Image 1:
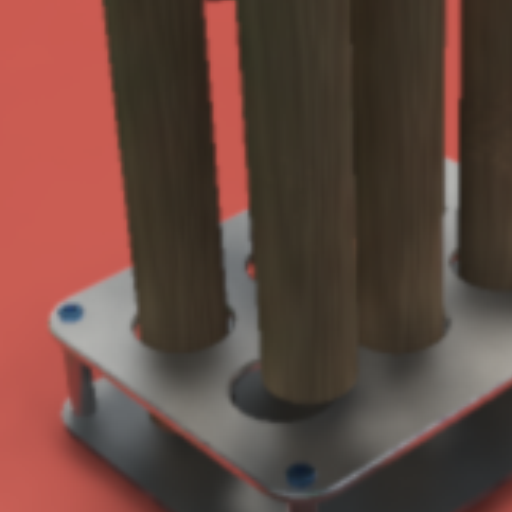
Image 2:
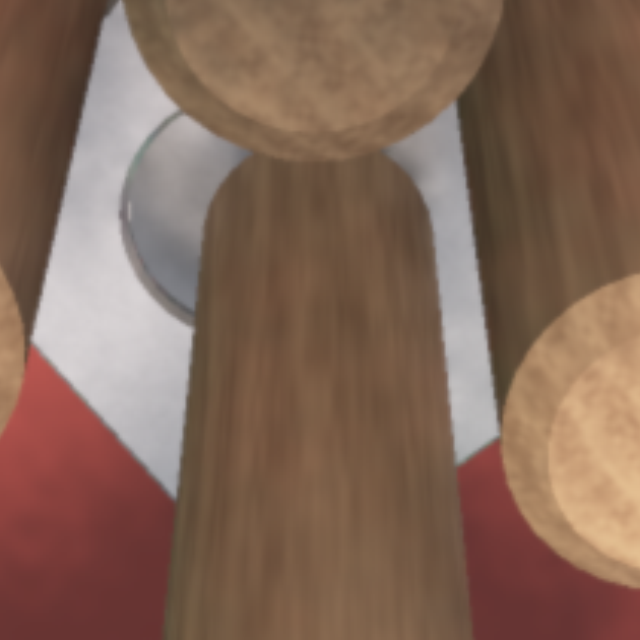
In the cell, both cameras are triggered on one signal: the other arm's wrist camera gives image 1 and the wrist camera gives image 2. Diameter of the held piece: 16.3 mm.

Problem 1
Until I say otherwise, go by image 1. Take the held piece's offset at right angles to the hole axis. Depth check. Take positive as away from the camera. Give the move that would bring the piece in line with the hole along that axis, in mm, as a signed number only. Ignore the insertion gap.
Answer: +1

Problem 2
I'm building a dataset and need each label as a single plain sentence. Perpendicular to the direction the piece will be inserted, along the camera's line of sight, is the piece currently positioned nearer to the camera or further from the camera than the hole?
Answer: It is positioned nearer to the camera.

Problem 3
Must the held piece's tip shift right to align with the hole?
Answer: No

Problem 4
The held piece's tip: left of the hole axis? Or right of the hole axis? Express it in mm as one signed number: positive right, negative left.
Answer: 5

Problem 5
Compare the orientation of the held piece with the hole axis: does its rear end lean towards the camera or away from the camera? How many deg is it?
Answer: 0 deg
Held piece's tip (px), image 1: (310, 382)
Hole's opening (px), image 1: (283, 387)
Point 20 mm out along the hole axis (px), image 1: (277, 289)
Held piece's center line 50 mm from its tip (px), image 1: (298, 120)
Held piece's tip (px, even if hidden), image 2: (317, 235)
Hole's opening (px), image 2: (253, 218)
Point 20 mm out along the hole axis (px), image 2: (247, 328)
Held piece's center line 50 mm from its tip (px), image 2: (317, 561)
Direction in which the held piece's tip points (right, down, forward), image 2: [0.00, -0.50, 0.87]
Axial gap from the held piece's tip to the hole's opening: 1 mm
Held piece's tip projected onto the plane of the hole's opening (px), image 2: (317, 228)
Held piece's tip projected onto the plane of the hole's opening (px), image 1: (310, 388)
